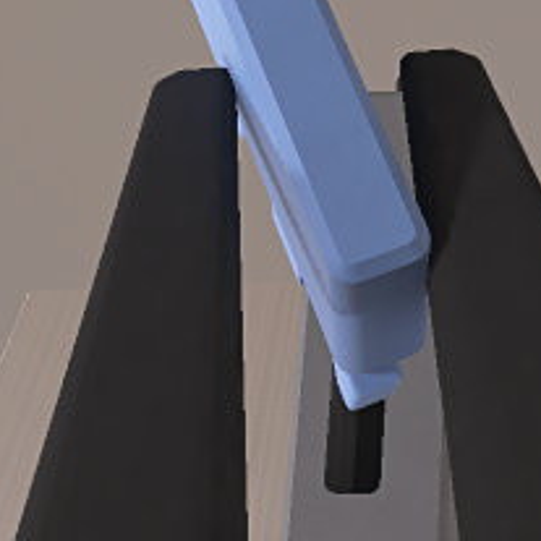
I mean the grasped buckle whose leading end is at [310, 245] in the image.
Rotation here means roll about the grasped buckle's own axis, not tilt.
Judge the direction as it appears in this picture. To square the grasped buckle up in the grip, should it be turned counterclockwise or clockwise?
clockwise

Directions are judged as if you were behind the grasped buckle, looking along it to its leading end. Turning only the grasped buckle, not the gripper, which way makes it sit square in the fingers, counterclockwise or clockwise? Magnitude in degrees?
17° clockwise

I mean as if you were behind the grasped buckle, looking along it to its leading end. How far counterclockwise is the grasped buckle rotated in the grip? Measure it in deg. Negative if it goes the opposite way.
17

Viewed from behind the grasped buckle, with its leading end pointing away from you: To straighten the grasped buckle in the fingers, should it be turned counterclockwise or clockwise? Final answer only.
clockwise
